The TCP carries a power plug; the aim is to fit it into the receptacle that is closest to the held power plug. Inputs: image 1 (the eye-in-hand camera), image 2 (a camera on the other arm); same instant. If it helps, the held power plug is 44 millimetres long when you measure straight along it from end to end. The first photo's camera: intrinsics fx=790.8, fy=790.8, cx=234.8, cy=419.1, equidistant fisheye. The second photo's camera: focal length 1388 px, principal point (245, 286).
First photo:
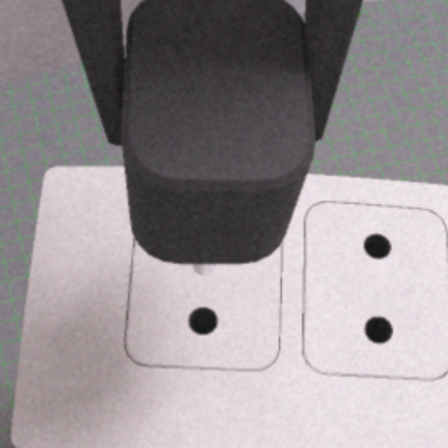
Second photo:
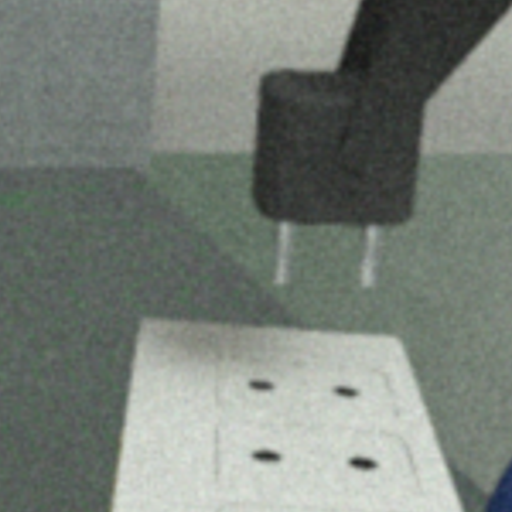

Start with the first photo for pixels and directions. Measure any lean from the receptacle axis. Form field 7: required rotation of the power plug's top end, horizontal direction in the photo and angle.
Left, 4°
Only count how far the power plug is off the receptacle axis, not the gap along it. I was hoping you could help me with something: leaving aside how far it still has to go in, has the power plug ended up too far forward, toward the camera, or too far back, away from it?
back
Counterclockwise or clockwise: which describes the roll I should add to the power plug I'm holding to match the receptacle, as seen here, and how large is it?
Clockwise, 4°.
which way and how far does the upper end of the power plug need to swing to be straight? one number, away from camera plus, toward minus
+2°
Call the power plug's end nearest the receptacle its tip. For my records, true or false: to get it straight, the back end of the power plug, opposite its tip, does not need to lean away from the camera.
False
